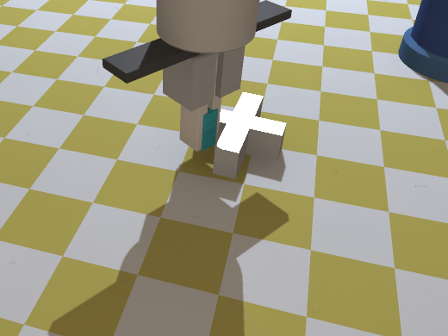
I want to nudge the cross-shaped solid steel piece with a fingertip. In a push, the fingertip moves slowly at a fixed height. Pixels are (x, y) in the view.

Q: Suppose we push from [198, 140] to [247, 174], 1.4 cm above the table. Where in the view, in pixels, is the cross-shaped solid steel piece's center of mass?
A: [239, 132]

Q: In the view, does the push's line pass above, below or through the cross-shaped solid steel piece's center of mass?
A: Below it

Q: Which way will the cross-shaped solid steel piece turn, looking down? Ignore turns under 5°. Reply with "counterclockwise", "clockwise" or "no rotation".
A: counterclockwise
